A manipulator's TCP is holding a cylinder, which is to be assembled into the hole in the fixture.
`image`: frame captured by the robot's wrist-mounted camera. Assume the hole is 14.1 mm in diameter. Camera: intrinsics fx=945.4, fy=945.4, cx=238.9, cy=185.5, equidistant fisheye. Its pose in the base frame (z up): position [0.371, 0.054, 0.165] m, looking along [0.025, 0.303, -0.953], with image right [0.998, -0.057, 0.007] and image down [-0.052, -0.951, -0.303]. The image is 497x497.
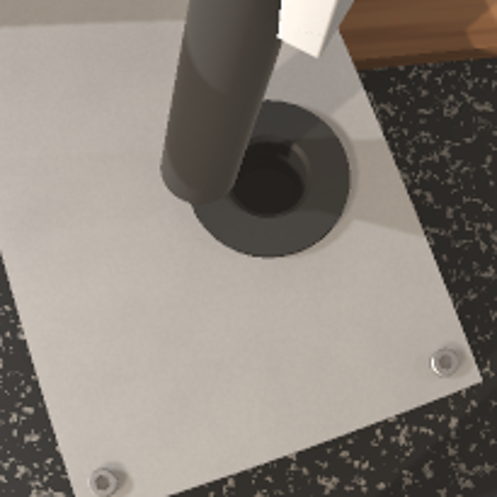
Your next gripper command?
Swing the cylinder's rear end 8° left and 7° to the near side, pivoting on its lower end. Move the cylinder 0.0125 m right. Then push it straight in.

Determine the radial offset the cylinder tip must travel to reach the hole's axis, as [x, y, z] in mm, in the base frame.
[12.5, -0.6, 0.0]

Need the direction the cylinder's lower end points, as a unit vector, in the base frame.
[-0.15, -0.11, -0.98]

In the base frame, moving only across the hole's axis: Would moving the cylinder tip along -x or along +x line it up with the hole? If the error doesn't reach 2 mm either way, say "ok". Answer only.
+x
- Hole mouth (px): x=268, y=175
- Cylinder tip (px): x=198, y=169
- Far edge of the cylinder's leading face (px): x=198, y=135
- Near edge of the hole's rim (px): x=268, y=213
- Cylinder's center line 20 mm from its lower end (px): x=212, y=115
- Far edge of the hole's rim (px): x=268, y=139
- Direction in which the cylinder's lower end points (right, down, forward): [-0.15, 0.41, 0.90]
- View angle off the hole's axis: 18°
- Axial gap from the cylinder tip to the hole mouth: 0.0040 m
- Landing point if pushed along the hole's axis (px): x=199, y=176
